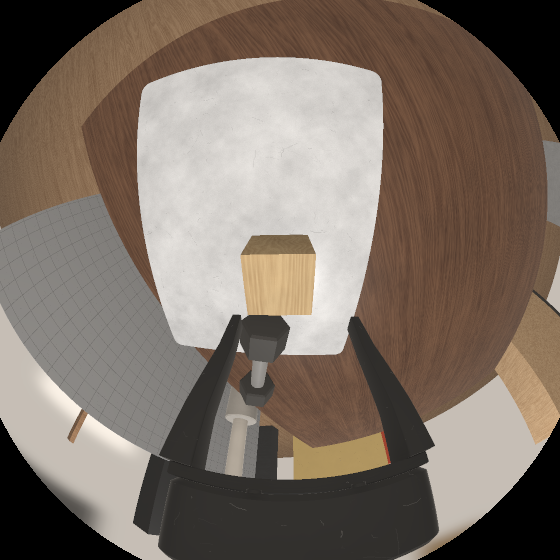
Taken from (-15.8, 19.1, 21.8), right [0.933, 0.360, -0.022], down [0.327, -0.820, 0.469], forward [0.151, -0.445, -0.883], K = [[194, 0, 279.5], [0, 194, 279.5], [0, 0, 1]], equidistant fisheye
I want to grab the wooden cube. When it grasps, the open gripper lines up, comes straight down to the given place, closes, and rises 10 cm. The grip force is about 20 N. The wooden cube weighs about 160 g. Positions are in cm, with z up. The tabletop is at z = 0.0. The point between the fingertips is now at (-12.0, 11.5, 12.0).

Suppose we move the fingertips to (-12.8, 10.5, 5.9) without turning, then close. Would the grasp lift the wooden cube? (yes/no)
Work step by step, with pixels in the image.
Open fingertips: (242, 284) and (318, 286)
Their height above the table: 5.9 cm
Way in: clear.
The fingers overlap it by 0.6 cm from their tips.
Width at the pads: 6.4 cm
Once gripped, the pads press on it head-on.
Weight: about 160 g
Center of mass: (279, 272), 0.2 cm horizontally from the middle of where it's gripped
The pads can hold that.
Answer: yes

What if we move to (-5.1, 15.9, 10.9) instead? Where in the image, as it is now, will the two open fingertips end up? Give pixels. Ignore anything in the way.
(358, 293) and (433, 293)

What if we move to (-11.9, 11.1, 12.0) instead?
(240, 326) and (345, 327)

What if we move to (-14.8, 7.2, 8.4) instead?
(209, 319) and (286, 323)

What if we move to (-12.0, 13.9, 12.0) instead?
(251, 295) and (367, 296)

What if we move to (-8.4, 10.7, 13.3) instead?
(286, 357) and (383, 352)

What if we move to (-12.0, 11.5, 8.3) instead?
(248, 292) and (336, 294)

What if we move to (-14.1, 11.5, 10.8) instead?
(217, 301) and (319, 304)

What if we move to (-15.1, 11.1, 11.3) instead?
(200, 305) and (304, 309)
